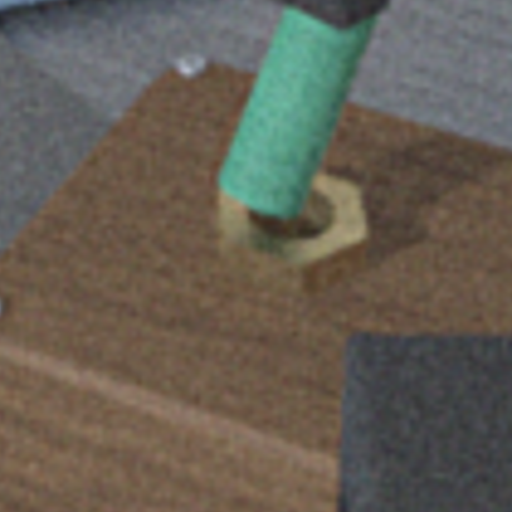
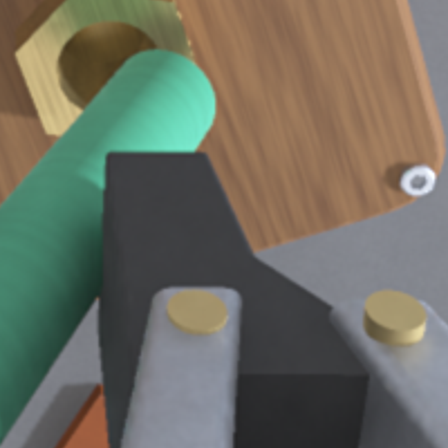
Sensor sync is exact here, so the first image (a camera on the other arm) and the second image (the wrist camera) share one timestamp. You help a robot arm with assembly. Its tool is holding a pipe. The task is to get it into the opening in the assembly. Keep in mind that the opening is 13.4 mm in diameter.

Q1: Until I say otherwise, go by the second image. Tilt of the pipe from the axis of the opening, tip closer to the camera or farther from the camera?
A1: Farther
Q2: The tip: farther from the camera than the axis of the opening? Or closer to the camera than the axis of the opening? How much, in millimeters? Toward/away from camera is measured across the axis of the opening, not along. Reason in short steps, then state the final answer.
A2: The second image: tip at [164, 98], opening at [109, 69]
The first image: tip at [260, 194], opening at [292, 212]
Let g be the gap along the axis, d the offset away from the second image's camera, and s the offset to the right in the second image
s ≈ 6.0 mm
In the second image it looks 4.6 mm out along the axis: 0.46 g + 0.89 d - 0.03 s = 4.6
In the first image it looks 2.2 mm out along the axis: 0.78 g + 0.3 d - 0.55 s = 2.2
Solving: g = 6.2 mm, d = 2.2 mm
=> Farther, 2.2 mm
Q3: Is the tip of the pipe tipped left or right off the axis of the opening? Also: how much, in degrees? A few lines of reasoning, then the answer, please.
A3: Tip at [164, 98]
30 mm back along its center line: [73, 218]
If it were straight, that would be at [197, 240]
The difference has a component of 117.8 px left
At about 9.82 px/mm, that's 117.8 / 9.82 = 12.0 mm
Its tail end leans asin(12.0 / 30) = 24° that way, so its tip points right
=> Right, 24 deg
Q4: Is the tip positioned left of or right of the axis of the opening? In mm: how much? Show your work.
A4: Tip at [164, 98], opening at [109, 69]
Gap along the axis ≈ 6.1 mm
Pushed straight in, it lands at [158, 75]
Its miss has a component of 47.2 px right
Scale that way ≈ 7.91 px/mm
Offset = 47.2 / 7.91 = 6.0 mm
=> Right, 6.0 mm
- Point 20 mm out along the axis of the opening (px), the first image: [299, 103]
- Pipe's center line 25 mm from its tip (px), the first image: [320, 40]
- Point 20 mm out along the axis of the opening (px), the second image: [122, 150]
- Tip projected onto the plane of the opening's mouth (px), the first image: [258, 227]
